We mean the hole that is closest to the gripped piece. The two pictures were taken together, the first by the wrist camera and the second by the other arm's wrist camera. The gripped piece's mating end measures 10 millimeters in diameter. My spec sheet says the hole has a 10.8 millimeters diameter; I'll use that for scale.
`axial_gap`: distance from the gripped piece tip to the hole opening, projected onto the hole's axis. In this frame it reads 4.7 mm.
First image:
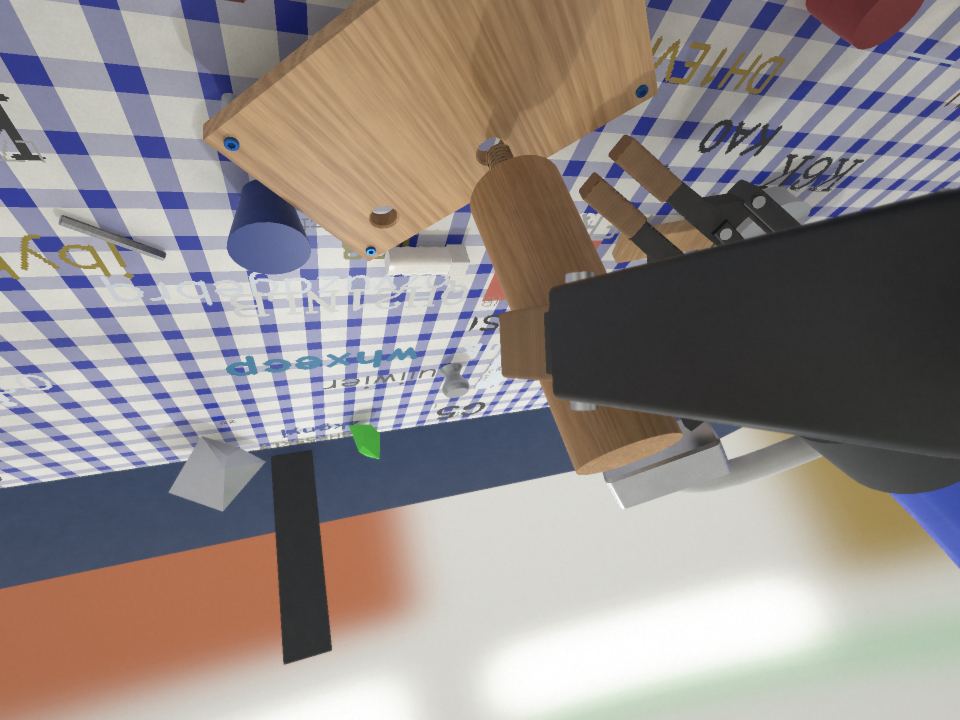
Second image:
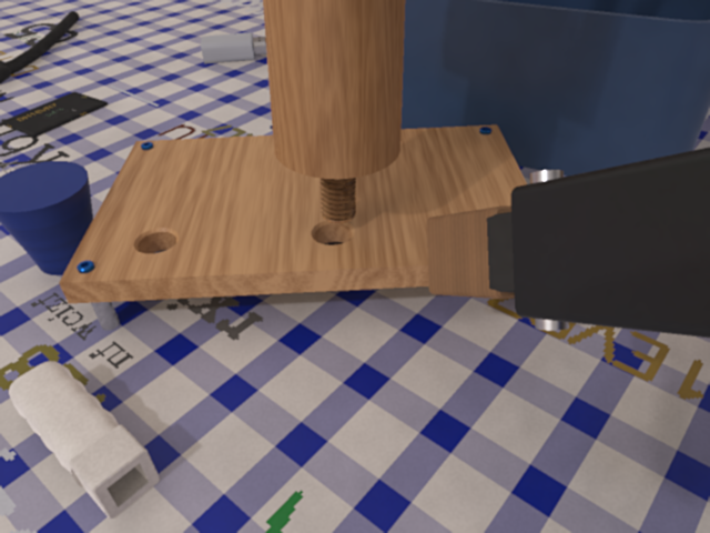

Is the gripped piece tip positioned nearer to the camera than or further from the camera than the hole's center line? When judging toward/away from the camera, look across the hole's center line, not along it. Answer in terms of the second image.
Further
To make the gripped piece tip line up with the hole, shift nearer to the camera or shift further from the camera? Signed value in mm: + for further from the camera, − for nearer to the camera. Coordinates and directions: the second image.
-2
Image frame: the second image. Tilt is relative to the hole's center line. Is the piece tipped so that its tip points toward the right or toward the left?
Its tip points toward the left.
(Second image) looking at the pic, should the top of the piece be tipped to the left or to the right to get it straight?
left
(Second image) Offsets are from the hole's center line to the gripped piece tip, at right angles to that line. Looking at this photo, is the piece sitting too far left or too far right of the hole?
It's sitting too far right.
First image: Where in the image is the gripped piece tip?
[497, 154]
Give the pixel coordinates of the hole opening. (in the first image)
[491, 152]
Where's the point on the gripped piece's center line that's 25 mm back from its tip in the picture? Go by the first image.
[519, 203]
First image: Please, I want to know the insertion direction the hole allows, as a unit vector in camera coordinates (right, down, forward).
[-0.25, -0.87, 0.42]
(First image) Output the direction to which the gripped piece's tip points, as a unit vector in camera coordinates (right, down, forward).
[-0.28, -0.86, 0.43]
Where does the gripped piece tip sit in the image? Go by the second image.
[338, 214]
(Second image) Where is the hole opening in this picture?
[332, 232]
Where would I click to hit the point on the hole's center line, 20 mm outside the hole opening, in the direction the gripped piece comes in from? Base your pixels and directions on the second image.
[328, 170]
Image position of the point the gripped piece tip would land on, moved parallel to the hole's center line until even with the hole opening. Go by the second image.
[339, 227]
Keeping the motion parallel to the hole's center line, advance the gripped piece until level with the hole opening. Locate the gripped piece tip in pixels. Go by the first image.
[494, 145]
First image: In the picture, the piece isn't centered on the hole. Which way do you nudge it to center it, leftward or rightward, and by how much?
Leftward, 2 mm
